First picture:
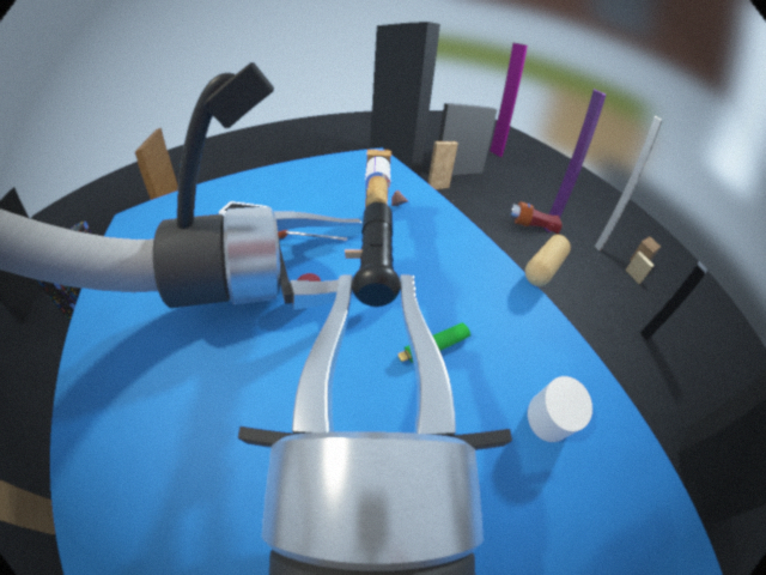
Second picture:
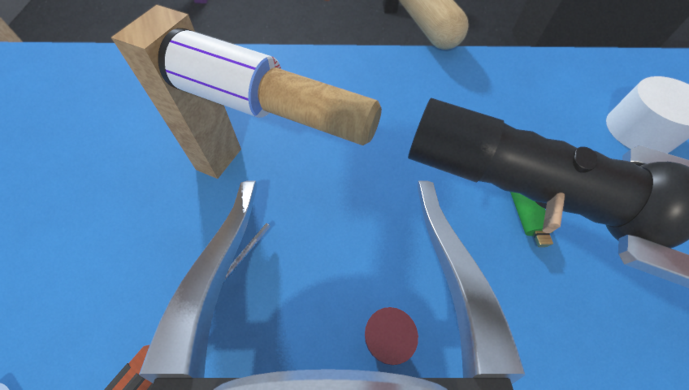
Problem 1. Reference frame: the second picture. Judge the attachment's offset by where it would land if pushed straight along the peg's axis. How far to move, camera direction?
2.6 mm away from the camera.
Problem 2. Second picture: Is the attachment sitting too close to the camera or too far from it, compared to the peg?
Too close
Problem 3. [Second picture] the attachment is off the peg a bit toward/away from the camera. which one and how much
toward, 2.6 mm
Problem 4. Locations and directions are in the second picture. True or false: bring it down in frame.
True
